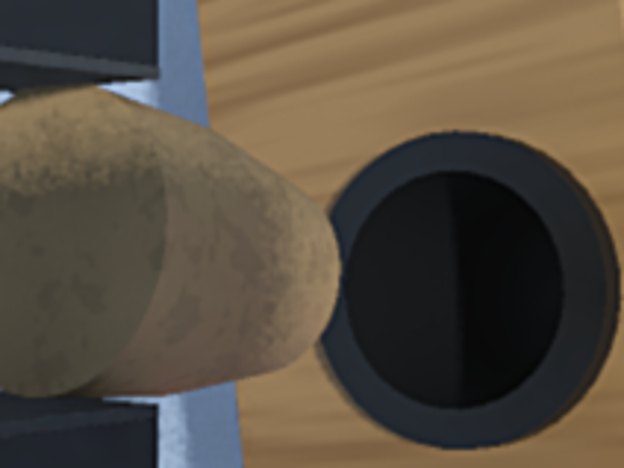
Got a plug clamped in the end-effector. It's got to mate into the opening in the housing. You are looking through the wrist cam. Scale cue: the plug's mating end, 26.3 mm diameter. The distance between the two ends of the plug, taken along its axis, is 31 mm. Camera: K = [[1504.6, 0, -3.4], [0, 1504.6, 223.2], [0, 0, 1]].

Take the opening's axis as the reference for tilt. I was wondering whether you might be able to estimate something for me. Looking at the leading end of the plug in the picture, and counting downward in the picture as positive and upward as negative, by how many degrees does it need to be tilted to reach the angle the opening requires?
-5.3°
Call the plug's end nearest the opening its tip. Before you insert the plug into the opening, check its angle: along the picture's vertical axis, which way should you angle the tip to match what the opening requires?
Up
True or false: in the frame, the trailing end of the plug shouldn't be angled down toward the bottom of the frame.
False
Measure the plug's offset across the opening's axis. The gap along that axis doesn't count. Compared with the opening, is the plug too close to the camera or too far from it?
Too far
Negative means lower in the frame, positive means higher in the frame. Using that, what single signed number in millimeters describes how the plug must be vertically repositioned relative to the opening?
-0.9 mm
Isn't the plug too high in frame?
Yes
